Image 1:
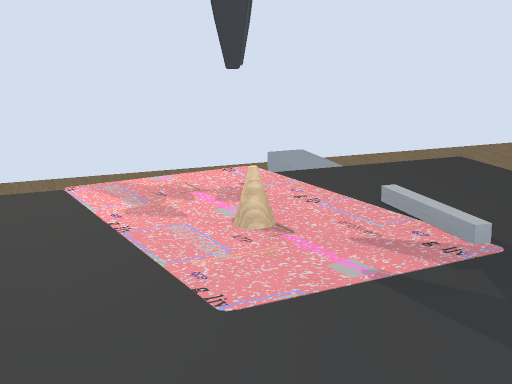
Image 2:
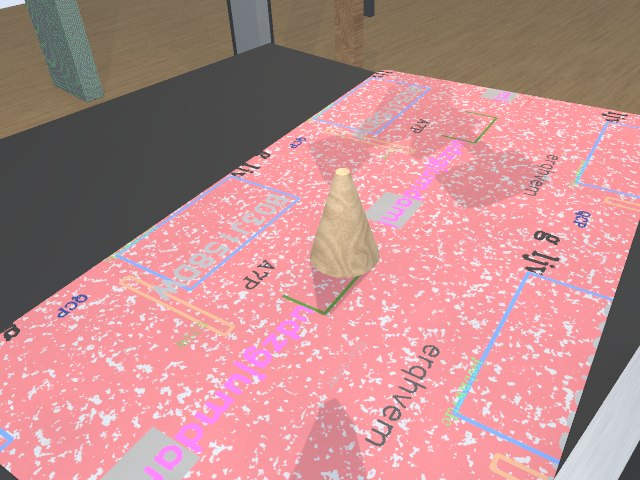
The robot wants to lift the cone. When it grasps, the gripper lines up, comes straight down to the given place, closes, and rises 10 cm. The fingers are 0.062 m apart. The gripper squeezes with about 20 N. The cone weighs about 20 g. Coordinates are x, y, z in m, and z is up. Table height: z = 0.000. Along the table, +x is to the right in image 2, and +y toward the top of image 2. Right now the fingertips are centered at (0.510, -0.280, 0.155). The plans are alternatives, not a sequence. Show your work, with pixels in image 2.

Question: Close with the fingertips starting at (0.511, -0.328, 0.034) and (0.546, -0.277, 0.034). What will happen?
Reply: Open fingertips: (333, 245) and (390, 190)
Their height above the table: 0.034 m
Way in: clear.
The fingers overlap it by 0.009 m from their tips.
They only catch its edge, so the first finger pushes it aside.
Answer: A finger catches its edge, and pushes it aside.

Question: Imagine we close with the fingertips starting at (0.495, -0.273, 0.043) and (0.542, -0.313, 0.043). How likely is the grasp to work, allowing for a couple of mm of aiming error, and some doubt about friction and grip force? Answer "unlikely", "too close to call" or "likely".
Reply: Open fingertips: (304, 178) and (390, 213)
Their height above the table: 0.043 m
Way in: clear.
The fingers overlap it by 0.016 m from their tips.
Width at the pads: 0.016 m
Once gripped, the pads press on it about 15° from head-on.
Weight: about 20 g
Center of mass: (344, 231), 0.001 m horizontally from the middle of where it's gripped
The pads can hold that.
Answer: likely

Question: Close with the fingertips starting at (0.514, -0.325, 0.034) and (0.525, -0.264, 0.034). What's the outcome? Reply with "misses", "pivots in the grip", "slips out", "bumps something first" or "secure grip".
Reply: Open fingertips: (339, 241) and (354, 180)
Their height above the table: 0.034 m
Way in: clear.
The fingers overlap it by 0.024 m from their tips.
Width at the pads: 0.021 m
Once gripped, the pads press on it about 15° from head-on.
Weight: about 20 g
Center of mass: (344, 231), 0.002 m horizontally from the middle of where it's gripped
The pads can hold that.
Answer: secure grip

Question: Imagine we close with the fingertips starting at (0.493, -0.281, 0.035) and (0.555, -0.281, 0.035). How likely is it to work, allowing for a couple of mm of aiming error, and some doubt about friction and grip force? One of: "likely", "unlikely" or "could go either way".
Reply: Open fingertips: (302, 196) and (407, 192)
Their height above the table: 0.035 m
Way in: clear.
The fingers overlap it by 0.013 m from their tips.
They only catch its edge, so the first finger pushes it aside.
Answer: unlikely
